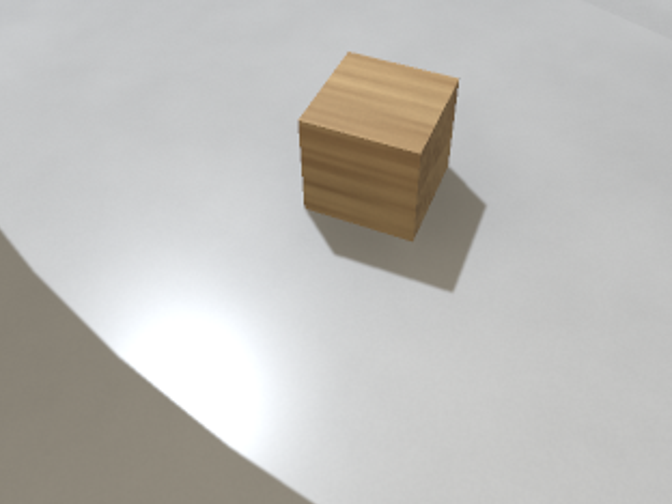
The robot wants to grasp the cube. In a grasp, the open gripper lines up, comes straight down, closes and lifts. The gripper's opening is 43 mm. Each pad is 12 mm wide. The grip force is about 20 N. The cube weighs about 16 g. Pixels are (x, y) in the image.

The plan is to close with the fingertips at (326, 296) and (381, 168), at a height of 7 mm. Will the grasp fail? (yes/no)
yes
